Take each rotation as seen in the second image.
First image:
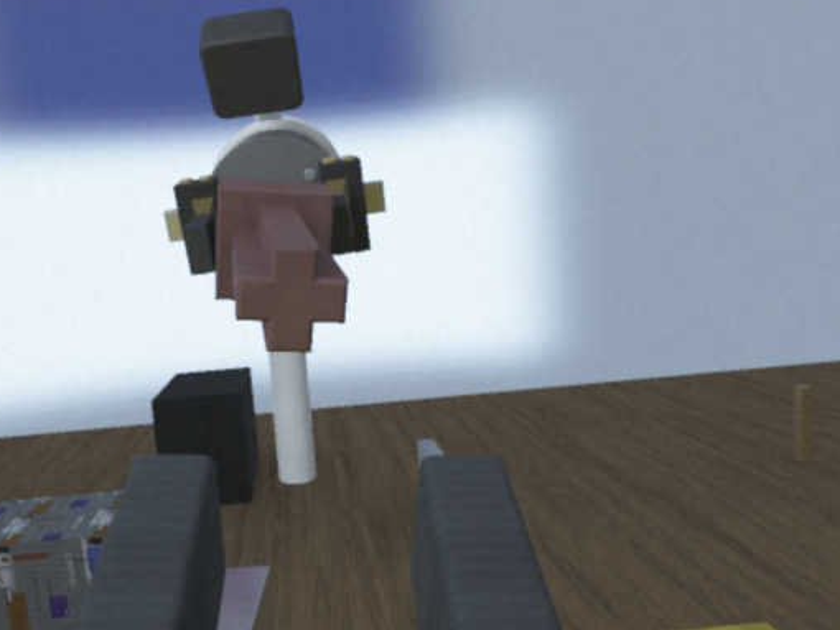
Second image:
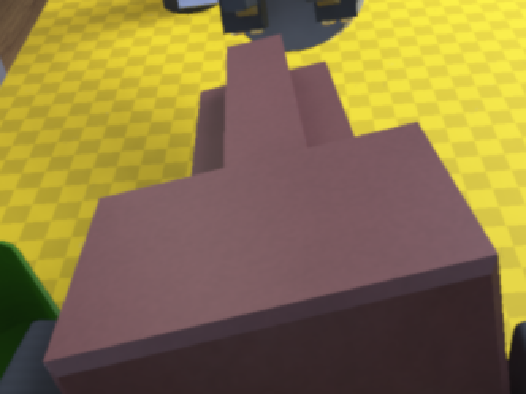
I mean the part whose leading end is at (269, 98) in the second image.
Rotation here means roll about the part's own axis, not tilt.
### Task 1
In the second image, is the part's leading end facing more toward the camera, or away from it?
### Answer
Away
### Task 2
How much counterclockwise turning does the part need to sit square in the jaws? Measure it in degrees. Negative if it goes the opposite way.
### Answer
-12.1
